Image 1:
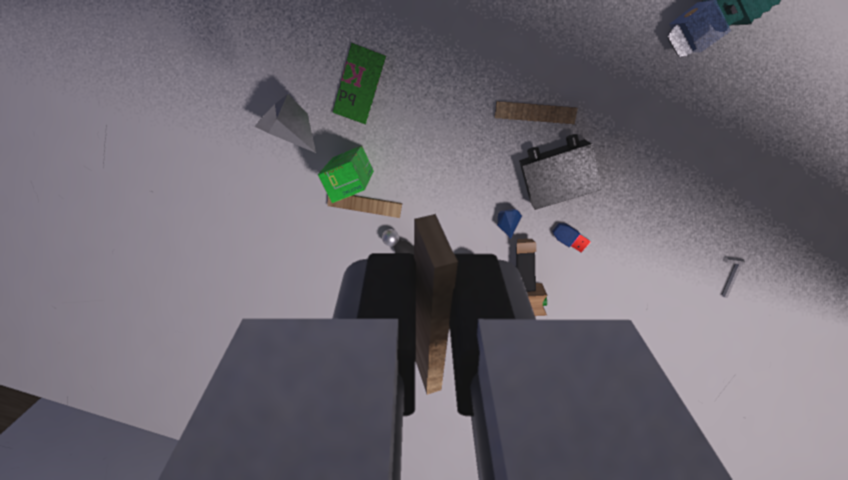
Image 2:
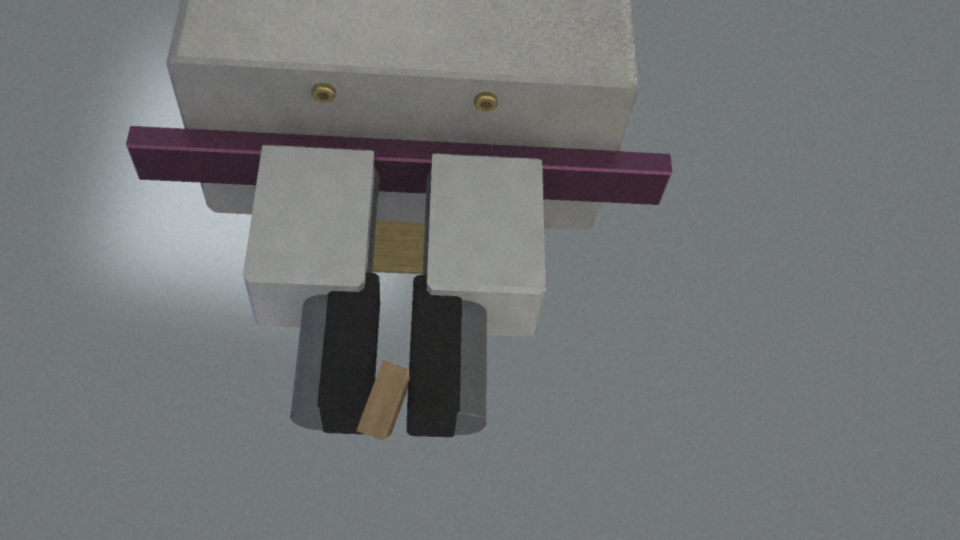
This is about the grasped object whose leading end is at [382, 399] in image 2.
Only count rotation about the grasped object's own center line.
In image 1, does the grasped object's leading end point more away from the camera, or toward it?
Away

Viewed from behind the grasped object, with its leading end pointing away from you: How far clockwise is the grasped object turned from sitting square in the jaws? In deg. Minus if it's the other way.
-18

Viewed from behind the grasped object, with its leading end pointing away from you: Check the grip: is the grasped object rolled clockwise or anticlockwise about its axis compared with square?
Anticlockwise

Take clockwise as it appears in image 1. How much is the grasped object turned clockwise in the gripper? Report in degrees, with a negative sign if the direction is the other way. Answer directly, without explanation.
-18
